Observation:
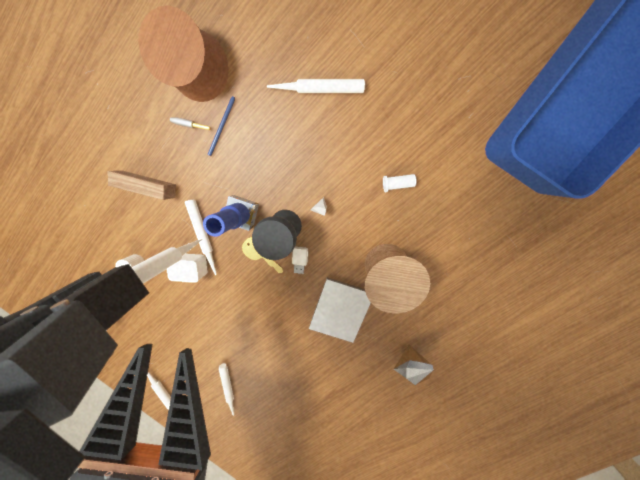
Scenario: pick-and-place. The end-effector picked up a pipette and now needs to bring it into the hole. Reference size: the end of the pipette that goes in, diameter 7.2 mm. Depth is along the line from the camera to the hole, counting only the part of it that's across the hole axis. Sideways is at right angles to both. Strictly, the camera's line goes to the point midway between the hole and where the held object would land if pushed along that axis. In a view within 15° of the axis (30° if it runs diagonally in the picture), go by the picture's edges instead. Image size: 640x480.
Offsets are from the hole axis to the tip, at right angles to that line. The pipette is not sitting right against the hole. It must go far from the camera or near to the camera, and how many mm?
Near to the camera, by 3.2 mm.

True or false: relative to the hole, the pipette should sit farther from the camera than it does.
False

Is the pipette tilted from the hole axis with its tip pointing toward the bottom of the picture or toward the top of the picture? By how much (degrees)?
1° up

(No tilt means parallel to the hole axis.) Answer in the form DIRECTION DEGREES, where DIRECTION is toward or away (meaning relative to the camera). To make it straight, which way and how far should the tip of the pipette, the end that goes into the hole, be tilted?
away 5

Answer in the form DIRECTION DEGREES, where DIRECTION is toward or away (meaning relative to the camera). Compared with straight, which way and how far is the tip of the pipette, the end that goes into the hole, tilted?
toward 5

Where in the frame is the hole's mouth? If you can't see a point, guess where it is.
(213, 225)

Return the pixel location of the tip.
(201, 239)

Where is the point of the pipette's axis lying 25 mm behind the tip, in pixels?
(180, 251)

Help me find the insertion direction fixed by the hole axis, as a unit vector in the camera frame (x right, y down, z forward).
[0.07, -0.29, 0.95]

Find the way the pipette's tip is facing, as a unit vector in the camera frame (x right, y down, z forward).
[0.14, -0.34, 0.93]

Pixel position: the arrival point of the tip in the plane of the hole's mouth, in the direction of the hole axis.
(214, 232)
